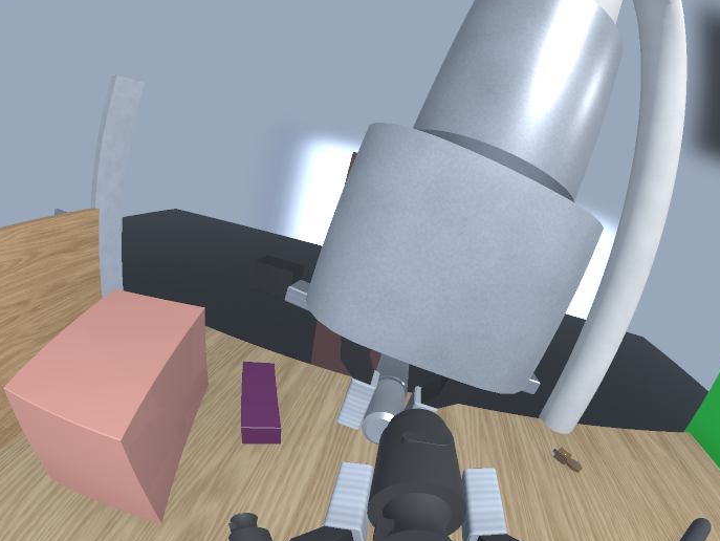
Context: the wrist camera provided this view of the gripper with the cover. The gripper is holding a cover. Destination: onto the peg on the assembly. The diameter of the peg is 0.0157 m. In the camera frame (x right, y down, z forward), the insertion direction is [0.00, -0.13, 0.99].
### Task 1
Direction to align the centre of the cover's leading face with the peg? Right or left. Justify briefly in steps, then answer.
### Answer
Leading end at (416, 433), peg at (381, 431)
Gap along the axis ≈ 0.2 mm
Pushed straight on, it lands at (416, 433)
Its miss has a component of 35.5 px right
Scale that way ≈ 2.66 px/mm
Offset = 35.5 / 2.66 = 13.3 mm
Answer: Left
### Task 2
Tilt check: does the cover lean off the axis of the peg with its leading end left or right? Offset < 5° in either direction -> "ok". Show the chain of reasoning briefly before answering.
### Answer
Leading end at (416, 433)
30 mm back along its center line: (416, 487)
If it were straight, that would be at (416, 487)
The difference has a component of 0.0 px right
At about 3.39 px/mm, that's 0.0 / 3.39 = 0.0 mm
Its back end leans asin(0.0 / 30) = 0° that way
Answer: ok
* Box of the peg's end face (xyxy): [366, 419, 396, 443]
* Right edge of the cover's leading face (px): (447, 435)
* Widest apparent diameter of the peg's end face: 31 px
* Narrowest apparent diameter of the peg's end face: 25 px
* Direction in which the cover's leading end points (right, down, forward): [0.00, -0.13, 0.99]
